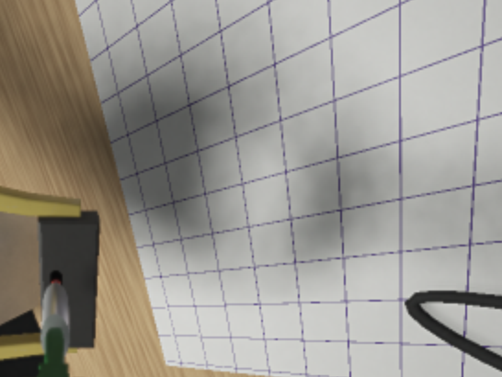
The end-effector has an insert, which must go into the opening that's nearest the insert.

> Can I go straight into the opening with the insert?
Yes. It's lined up and straight, so slide it straight in.
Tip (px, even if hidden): [56, 292]
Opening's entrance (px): [56, 284]
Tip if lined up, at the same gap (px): [56, 292]
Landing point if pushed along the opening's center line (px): [56, 284]
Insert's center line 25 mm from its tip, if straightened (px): [55, 323]
